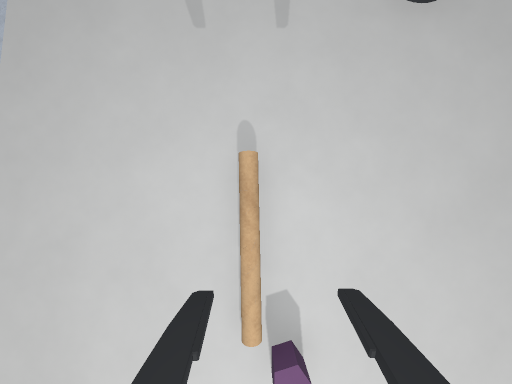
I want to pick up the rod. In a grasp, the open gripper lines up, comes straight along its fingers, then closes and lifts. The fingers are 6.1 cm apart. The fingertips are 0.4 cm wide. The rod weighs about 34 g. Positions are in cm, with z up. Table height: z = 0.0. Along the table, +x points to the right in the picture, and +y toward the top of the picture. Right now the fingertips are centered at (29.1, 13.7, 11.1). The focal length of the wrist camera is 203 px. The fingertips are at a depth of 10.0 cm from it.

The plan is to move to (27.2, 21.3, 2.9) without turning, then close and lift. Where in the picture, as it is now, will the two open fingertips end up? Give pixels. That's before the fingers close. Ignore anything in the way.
(211, 168) and (278, 167)

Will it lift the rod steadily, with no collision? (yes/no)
no
